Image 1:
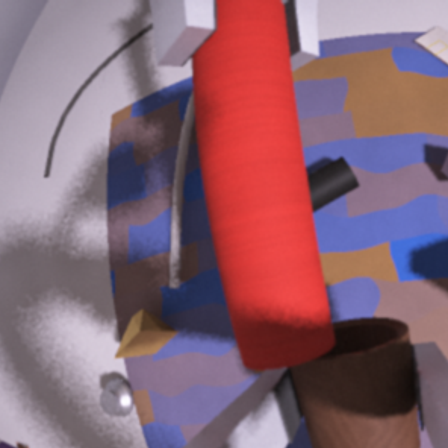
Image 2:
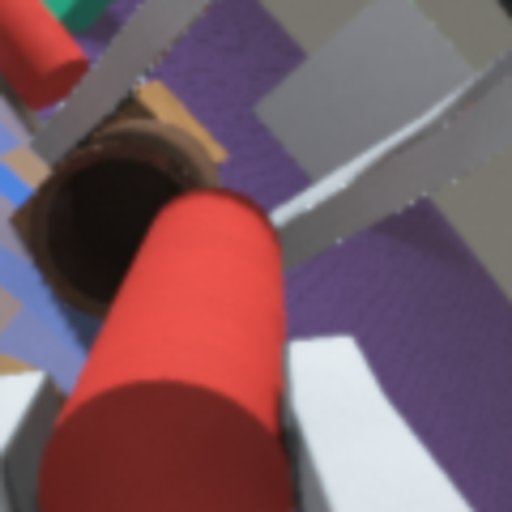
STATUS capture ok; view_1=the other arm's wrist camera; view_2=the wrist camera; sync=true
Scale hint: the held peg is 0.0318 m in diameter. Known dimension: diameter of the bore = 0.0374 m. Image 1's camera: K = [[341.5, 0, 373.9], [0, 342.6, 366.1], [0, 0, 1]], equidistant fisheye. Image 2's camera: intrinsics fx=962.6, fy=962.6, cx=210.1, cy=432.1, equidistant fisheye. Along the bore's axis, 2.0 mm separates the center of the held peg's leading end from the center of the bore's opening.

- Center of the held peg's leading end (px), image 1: [288, 350]
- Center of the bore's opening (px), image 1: [346, 334]
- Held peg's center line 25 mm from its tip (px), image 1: [272, 275]
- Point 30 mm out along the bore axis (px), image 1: [332, 252]
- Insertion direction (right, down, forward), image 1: [0.14, 0.91, 0.38]
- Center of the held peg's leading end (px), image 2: [214, 251]
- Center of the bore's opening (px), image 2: [119, 235]
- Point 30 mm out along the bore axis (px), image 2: [99, 268]
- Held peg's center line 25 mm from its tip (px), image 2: [208, 280]
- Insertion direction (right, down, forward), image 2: [0.05, -0.42, 0.90]
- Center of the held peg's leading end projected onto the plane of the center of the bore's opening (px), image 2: [214, 249]
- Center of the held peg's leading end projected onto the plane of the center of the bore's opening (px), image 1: [289, 355]
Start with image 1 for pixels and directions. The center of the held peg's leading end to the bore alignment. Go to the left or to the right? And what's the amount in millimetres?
Right, 20.9 mm
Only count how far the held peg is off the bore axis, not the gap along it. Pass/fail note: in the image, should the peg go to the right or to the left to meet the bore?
To the right
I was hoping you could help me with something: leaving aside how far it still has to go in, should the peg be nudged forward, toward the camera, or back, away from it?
back
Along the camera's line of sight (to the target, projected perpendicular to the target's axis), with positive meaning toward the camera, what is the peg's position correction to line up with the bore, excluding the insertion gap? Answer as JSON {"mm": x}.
{"mm": -10.1}
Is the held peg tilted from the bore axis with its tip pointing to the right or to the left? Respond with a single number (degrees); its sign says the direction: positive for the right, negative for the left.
0
